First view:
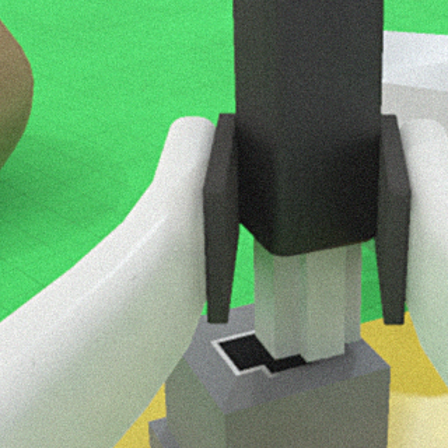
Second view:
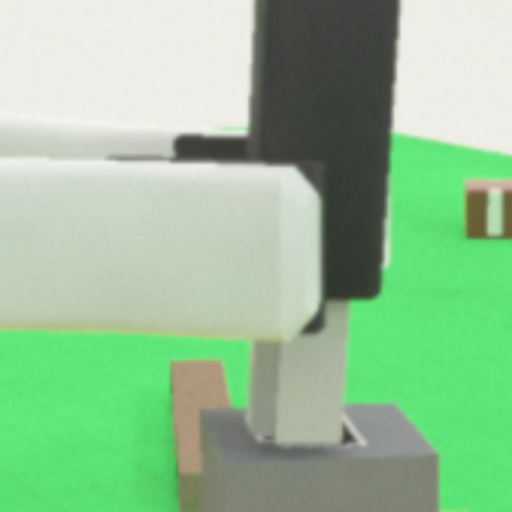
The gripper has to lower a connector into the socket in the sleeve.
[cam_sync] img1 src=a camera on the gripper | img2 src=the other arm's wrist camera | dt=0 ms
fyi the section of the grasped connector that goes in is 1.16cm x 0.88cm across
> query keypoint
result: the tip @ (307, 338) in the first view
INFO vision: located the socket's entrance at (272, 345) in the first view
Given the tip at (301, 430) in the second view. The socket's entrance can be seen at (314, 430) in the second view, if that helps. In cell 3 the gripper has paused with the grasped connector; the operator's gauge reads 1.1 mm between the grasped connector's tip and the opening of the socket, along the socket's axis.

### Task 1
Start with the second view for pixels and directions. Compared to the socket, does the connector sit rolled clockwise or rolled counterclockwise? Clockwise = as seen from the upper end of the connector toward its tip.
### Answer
Clockwise
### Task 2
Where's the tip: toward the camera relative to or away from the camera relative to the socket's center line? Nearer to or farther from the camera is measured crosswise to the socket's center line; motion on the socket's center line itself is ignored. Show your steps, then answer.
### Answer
The second view: tip at (301, 430), socket at (314, 430)
The first view: tip at (307, 338), socket at (272, 345)
Let g be the gap along the axis, d the offset away from the second view's camera, and s the offset to the right in the second view
s ≈ -1.4 mm
In the second view it looks 0.0 mm out along the axis: 0.97 g + 0.25 d = 0.0
In the first view it looks 4.4 mm across the axis (right is positive): -0.97 d - 0.26 s = 4.4
Solving: g = 1.1 mm, d = -4.2 mm
=> Toward
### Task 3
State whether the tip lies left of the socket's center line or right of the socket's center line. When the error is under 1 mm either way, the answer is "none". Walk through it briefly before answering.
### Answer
Tip at (301, 430), socket at (314, 430)
Gap along the axis ≈ 1.1 mm
Pushed straight in, it lands at (301, 441)
Its miss has a component of 13.5 px left
Scale that way ≈ 9.68 px/mm
Offset = 13.5 / 9.68 = 1.4 mm
=> Left
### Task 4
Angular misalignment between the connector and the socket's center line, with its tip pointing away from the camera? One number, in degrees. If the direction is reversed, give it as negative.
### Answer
0
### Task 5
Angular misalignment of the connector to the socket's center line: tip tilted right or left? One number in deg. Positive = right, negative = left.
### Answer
-3
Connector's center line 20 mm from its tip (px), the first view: (307, 192)
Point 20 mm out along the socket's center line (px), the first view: (271, 202)
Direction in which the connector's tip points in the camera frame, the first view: [0.00, 0.93, 0.37]
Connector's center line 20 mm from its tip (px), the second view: (312, 237)
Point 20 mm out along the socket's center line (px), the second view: (316, 240)
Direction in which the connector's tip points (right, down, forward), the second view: [-0.04, 0.96, 0.28]
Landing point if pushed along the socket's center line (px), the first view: (307, 346)
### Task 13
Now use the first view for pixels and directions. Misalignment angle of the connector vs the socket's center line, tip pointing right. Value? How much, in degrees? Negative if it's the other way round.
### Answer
0
